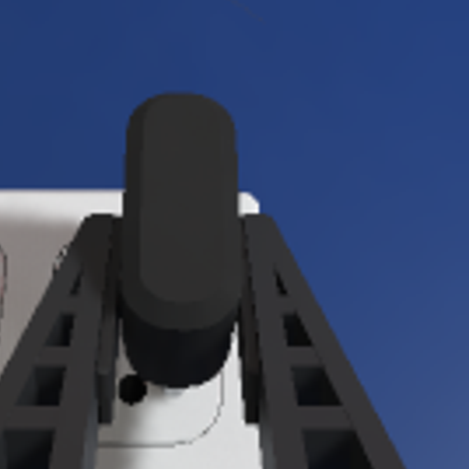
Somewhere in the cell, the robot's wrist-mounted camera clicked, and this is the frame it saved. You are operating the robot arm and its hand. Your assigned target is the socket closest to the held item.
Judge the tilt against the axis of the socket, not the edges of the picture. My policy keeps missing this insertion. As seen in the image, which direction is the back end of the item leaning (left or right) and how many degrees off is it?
Right, 2 degrees
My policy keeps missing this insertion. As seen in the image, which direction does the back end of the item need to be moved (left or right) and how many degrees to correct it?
Left, 2 degrees
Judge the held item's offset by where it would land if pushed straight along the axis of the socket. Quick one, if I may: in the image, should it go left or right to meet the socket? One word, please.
left
